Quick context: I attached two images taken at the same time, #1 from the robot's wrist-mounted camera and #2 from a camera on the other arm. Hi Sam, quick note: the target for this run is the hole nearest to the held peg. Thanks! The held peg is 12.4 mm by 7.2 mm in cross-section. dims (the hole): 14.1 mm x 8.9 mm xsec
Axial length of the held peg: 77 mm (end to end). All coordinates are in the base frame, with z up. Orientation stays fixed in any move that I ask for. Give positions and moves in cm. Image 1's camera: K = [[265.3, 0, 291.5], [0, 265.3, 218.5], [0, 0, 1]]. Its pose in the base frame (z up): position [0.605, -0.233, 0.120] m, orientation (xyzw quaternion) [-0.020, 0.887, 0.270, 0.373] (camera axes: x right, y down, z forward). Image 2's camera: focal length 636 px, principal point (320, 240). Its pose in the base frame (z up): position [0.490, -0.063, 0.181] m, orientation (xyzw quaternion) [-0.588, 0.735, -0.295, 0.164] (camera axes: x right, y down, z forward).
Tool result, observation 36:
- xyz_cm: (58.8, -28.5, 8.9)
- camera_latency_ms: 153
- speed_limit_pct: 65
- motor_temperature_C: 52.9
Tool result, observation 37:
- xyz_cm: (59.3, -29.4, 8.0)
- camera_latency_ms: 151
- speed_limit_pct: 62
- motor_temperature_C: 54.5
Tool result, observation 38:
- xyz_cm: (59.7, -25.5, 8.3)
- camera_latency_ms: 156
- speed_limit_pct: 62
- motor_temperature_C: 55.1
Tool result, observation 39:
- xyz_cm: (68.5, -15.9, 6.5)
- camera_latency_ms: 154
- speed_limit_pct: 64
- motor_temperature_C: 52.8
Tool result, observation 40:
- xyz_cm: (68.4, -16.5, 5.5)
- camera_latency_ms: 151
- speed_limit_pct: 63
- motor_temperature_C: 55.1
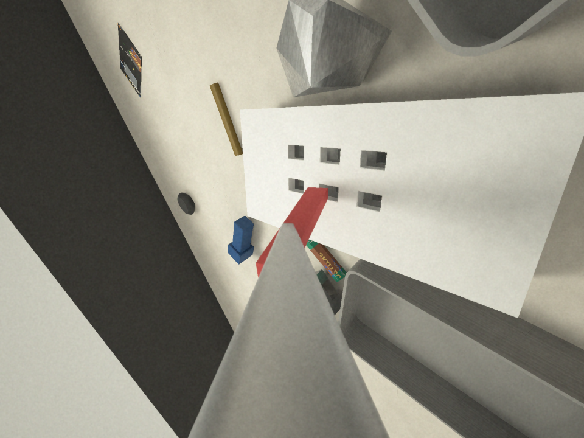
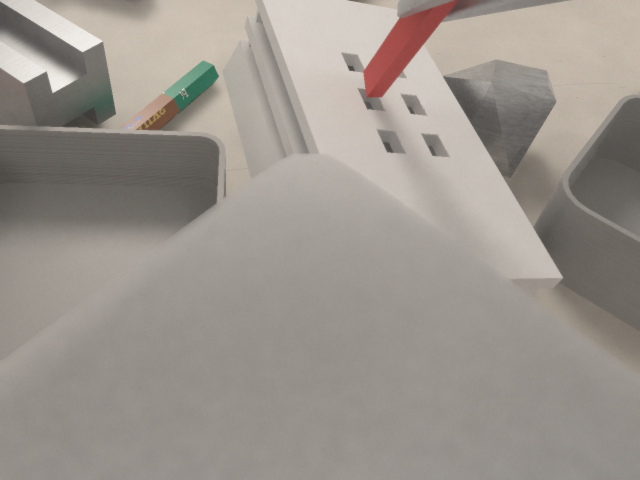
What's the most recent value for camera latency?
151 ms

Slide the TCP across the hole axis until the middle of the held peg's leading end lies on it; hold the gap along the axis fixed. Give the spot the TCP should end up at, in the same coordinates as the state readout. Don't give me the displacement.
(68.0, -16.5, 5.5)

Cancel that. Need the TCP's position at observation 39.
(68.5, -15.9, 6.5)
